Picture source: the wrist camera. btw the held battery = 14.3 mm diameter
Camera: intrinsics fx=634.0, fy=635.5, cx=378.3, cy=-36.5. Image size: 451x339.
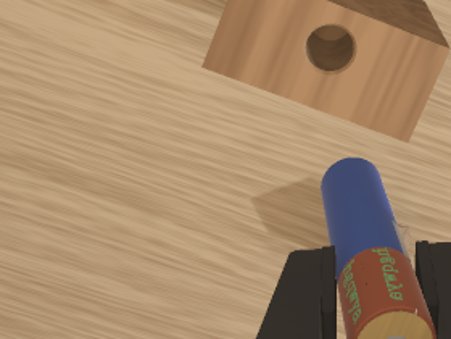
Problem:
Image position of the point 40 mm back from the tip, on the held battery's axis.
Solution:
x=382, y=303
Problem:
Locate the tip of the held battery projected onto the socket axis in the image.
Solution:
x=327, y=114
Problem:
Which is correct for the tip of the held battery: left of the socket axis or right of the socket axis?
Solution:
Right
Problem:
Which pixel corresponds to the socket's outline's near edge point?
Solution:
x=329, y=25
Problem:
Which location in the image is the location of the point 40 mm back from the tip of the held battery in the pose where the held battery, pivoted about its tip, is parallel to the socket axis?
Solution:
x=355, y=305
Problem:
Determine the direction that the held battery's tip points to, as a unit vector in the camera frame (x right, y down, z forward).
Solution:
[-0.18, -0.19, 0.97]
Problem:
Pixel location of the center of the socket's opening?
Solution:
x=329, y=49
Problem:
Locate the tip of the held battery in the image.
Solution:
x=350, y=184
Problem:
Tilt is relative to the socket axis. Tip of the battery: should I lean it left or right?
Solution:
Right.
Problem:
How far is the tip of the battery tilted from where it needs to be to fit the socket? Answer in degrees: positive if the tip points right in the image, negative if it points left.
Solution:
-7°
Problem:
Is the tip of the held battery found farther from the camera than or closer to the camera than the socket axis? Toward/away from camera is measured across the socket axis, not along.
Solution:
Farther
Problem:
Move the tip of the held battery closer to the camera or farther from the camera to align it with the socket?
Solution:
Closer
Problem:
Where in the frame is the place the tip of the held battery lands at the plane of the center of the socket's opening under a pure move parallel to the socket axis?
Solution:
x=347, y=103
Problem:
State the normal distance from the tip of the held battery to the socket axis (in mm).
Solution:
18 mm
